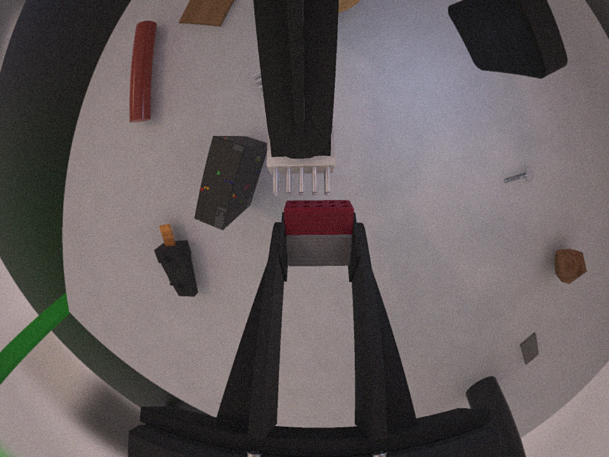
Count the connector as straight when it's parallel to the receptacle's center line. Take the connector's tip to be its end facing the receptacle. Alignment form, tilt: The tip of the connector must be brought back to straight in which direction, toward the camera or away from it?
The tip must be brought back 26° away from the camera.

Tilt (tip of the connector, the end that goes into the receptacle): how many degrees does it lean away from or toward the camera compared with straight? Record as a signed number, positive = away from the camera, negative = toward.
-26°

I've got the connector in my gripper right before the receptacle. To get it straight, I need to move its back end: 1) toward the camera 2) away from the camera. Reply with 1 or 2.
1

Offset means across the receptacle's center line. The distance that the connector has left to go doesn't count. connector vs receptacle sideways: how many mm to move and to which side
7 mm, right

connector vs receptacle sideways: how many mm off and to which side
7 mm, left
